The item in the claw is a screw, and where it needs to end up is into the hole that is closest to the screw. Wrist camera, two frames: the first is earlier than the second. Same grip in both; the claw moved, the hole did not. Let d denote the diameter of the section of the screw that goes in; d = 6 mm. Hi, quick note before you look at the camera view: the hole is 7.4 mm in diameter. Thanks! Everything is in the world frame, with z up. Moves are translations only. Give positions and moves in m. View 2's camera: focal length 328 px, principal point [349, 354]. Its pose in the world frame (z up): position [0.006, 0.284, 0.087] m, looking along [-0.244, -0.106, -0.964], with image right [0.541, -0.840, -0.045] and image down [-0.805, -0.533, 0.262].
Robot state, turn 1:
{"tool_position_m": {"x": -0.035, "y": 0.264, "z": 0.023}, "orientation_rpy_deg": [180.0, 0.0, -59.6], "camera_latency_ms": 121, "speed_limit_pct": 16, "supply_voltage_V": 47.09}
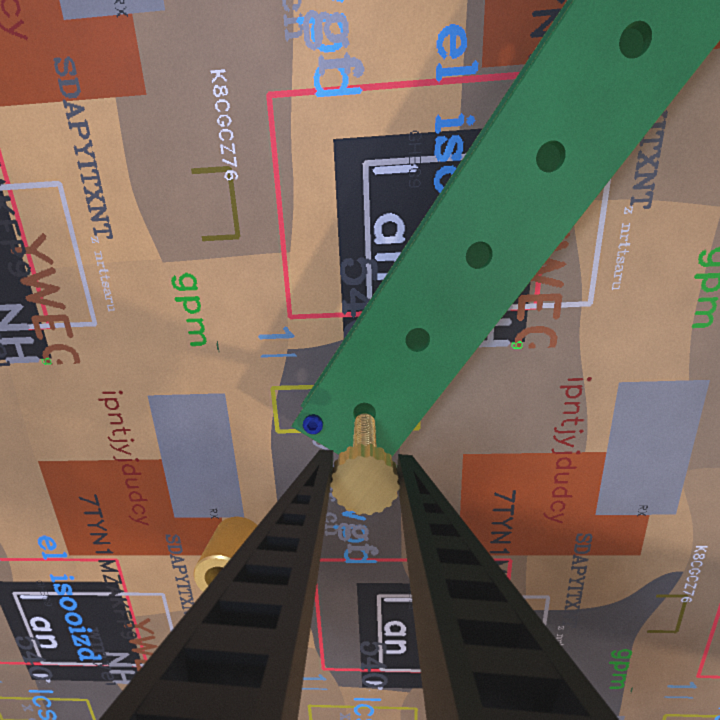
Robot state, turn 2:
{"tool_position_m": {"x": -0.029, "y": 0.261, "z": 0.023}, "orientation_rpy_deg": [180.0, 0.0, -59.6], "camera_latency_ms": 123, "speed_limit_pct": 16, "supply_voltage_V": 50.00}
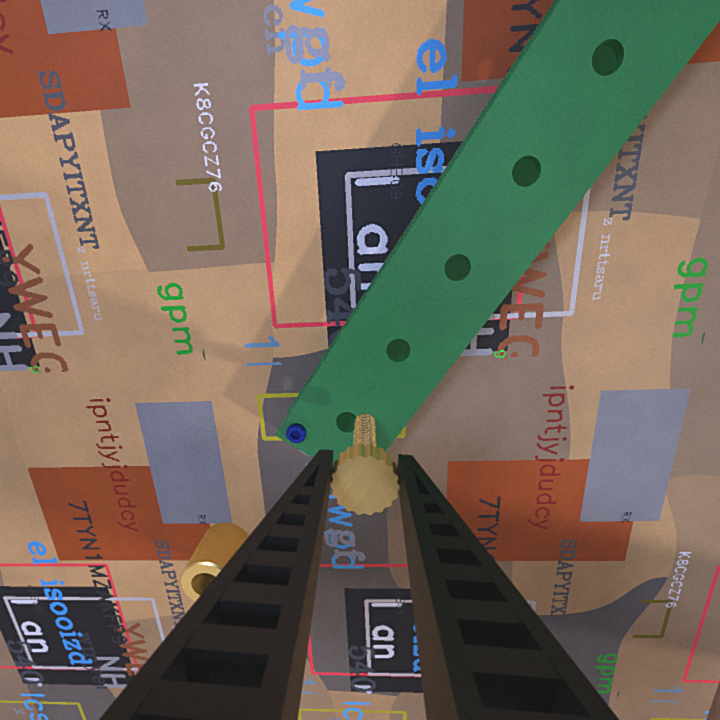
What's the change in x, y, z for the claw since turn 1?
{"x": 0.006, "y": -0.003, "z": 0.000}

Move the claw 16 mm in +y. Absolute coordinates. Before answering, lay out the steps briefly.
Now at {"x": -0.029, "y": 0.261, "z": 0.023}
Move by {"x": 0.000, "y": 0.016, "z": 0.000}
x: -0.029 + 0.000 = -0.029
y: 0.261 + 0.016 = 0.277
z: 0.023 + 0.000 = 0.023
Final answer: {"x": -0.029, "y": 0.277, "z": 0.023}
